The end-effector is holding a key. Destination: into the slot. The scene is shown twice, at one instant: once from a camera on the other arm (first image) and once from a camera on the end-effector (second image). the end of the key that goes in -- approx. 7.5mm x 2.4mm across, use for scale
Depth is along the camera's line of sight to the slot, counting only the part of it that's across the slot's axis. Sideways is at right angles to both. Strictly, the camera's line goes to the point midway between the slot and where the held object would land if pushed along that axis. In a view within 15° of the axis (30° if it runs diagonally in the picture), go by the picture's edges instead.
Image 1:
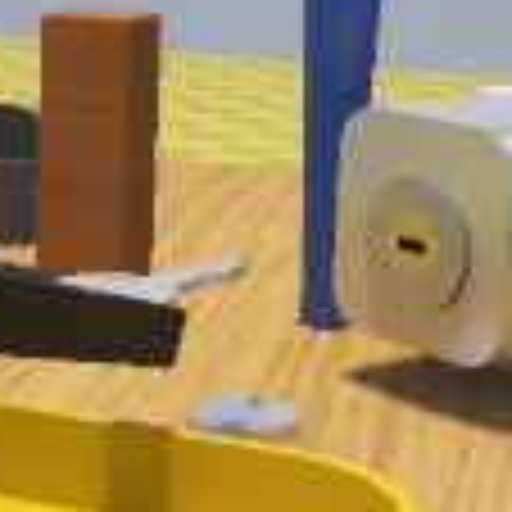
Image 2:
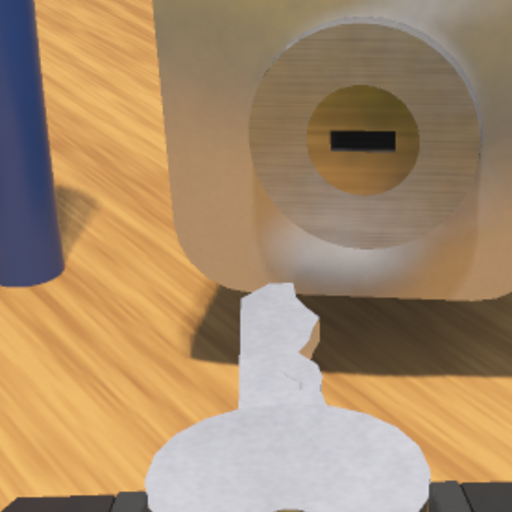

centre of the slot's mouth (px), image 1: (412, 245)
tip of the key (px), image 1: (241, 267)
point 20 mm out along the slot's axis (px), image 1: (336, 256)
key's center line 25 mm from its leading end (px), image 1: (148, 290)
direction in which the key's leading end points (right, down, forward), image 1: [0.57, -0.10, 0.81]
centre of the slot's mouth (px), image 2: (362, 141)
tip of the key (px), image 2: (281, 294)
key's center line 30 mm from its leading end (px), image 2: (287, 466)
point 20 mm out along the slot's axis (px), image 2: (336, 206)
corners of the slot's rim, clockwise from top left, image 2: (330, 130), (395, 131), (395, 152), (330, 151)
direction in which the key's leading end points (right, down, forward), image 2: [-0.01, -0.55, 0.83]
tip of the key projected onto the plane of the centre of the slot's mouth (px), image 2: (347, 141)
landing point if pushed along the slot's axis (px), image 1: (405, 243)
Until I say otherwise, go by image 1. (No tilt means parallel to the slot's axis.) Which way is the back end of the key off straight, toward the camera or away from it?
Toward the camera, by 11°.
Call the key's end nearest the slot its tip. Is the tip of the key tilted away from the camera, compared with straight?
Yes
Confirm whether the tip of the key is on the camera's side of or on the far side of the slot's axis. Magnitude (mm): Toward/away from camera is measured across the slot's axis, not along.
far side, 2 mm
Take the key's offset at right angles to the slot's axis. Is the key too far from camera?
Yes
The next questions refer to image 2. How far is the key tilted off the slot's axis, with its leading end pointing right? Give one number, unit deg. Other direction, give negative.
-11
